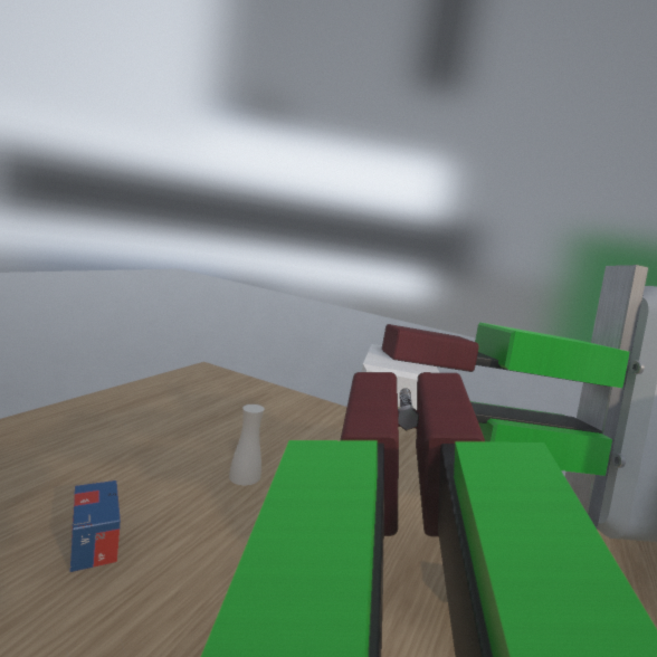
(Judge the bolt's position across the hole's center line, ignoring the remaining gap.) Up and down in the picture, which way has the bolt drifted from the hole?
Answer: Up
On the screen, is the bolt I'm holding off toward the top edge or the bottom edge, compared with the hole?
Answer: top
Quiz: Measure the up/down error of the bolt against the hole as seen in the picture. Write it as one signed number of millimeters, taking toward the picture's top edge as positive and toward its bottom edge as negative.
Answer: +1.0 mm
